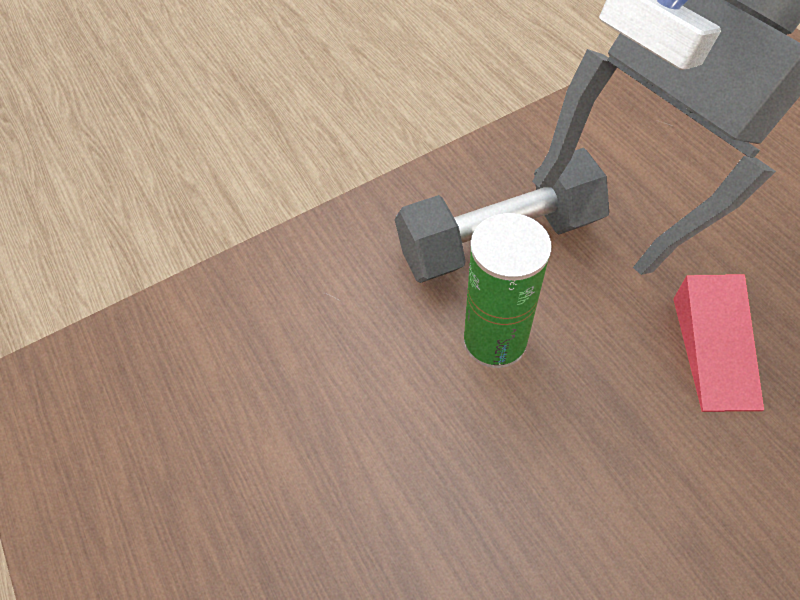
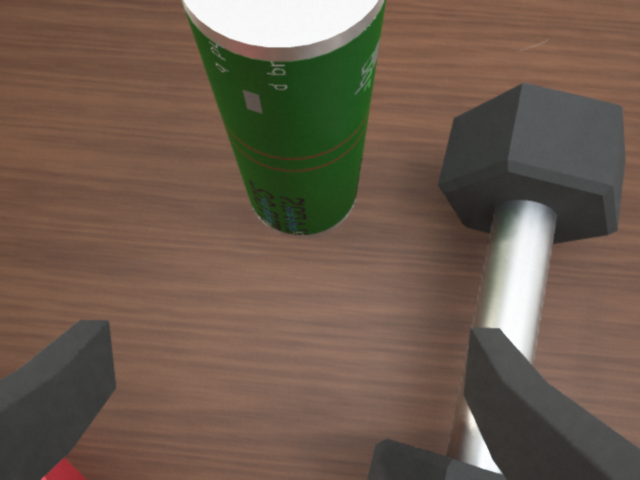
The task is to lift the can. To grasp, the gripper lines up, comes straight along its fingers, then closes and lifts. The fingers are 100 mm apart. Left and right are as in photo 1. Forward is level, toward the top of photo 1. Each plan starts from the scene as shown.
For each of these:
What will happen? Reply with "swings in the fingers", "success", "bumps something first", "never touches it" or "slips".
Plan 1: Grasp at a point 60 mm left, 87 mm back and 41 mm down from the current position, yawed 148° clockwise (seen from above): slips
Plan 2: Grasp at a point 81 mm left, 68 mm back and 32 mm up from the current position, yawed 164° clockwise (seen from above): success
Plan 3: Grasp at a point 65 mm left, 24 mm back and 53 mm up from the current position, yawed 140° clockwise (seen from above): slips
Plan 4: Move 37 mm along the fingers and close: never touches it
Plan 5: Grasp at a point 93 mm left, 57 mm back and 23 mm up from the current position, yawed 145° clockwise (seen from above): success
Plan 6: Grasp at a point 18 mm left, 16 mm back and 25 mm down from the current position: never touches it
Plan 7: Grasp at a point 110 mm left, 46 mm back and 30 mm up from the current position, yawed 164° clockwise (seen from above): bumps something first
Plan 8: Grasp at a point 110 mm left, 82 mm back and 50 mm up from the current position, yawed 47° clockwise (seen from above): bumps something first
